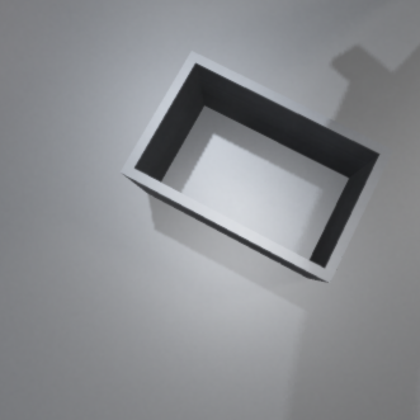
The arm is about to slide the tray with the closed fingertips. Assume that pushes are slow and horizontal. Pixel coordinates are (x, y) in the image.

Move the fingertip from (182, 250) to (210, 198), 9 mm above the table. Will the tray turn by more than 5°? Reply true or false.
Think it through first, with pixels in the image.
In the image, it goes mostly up.
The center of mass is at (254, 176). Projected to the push's height, it's at (253, 181).
The push's line passes left of the center of mass.
Pushing up, left of the center of mass, turns it clockwise.
Answer: true
